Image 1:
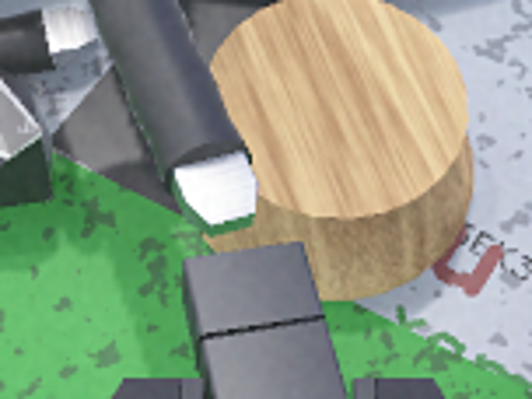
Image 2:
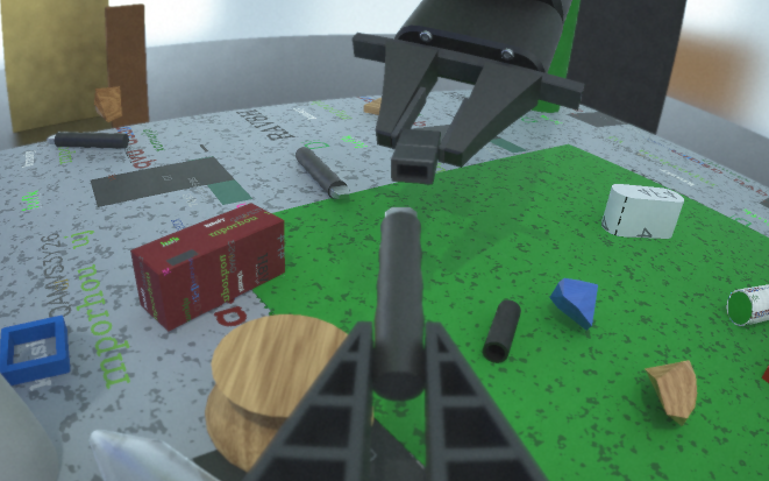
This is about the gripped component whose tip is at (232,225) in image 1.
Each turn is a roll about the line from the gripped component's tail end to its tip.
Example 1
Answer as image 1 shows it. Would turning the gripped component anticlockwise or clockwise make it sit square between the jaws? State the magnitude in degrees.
0°
